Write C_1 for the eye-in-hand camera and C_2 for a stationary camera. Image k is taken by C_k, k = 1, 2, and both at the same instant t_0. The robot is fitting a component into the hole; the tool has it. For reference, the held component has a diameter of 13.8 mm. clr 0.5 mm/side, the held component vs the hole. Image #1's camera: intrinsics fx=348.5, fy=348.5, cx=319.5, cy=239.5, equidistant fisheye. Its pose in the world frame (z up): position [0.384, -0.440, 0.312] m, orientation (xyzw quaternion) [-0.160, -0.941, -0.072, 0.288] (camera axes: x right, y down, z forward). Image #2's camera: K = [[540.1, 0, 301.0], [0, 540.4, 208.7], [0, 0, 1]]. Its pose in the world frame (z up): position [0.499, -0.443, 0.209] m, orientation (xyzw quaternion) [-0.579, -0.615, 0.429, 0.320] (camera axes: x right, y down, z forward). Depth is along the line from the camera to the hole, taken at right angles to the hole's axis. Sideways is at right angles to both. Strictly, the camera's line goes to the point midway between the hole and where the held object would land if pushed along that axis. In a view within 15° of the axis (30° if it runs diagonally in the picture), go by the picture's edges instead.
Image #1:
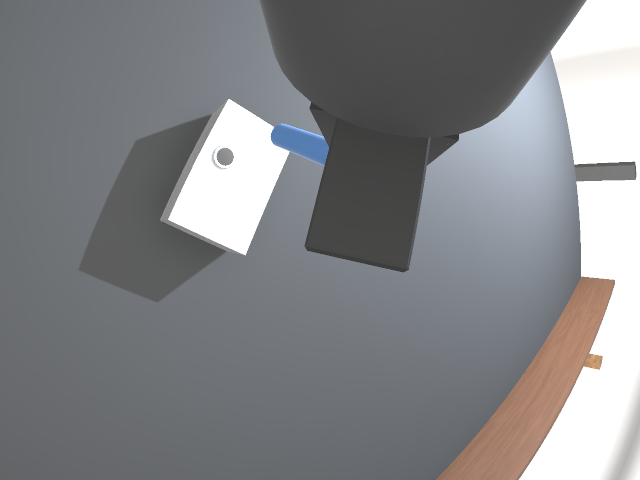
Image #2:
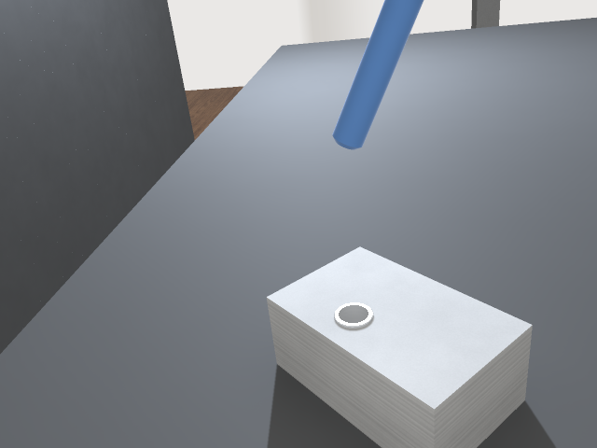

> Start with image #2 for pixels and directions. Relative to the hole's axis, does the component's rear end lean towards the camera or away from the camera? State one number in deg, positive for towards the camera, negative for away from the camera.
0

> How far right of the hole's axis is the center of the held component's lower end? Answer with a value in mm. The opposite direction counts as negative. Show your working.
Tip at [345, 144], hole at [353, 313]
Gap along the axis ≈ 86.4 mm
Pushed straight in, it lands at [357, 310]
Its miss has a component of 4.5 px right
Scale that way ≈ 2.04 px/mm
Offset = 4.5 / 2.04 = 2.2 mm
=> 2.2

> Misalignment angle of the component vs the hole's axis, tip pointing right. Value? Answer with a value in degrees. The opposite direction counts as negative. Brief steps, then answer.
Tip at [345, 144]
50 mm back along its center line: [392, 28]
If it were straight, that would be at [337, 21]
The difference has a component of 55.2 px right
At about 2.61 px/mm, that's 55.2 / 2.61 = 21.1 mm
Its rear end leans asin(21.1 / 50) = 25° that way, so its tip points left
=> -25

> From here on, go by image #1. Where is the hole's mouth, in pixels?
[225, 156]

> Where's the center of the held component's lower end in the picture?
[278, 134]

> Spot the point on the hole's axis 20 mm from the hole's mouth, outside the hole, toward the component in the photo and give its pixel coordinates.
[233, 152]

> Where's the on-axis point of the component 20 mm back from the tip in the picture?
[299, 141]

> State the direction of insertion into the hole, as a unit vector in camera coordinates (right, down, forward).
[-0.57, -0.04, 0.82]

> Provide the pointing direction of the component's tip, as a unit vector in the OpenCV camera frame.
[-0.64, -0.43, 0.64]

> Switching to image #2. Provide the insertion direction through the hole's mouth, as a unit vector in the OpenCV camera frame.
[0.10, 0.90, 0.43]

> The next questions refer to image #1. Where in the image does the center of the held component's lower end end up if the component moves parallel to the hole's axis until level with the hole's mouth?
[228, 158]
